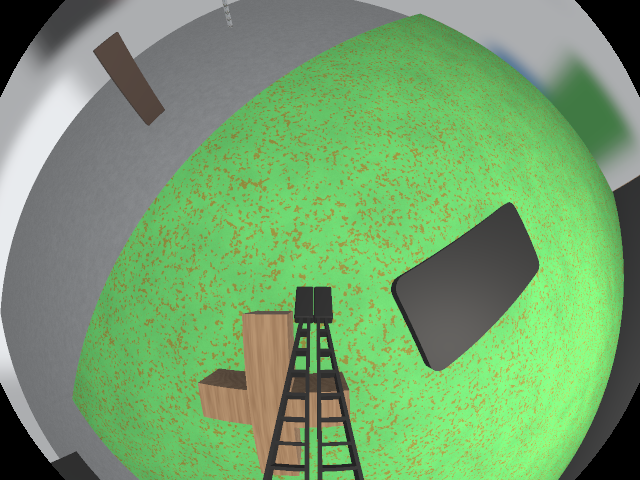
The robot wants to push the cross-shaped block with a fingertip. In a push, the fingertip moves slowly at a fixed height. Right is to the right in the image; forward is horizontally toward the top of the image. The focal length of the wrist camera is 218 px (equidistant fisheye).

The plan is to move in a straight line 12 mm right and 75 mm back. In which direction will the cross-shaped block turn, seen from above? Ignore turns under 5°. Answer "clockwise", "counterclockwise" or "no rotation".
clockwise
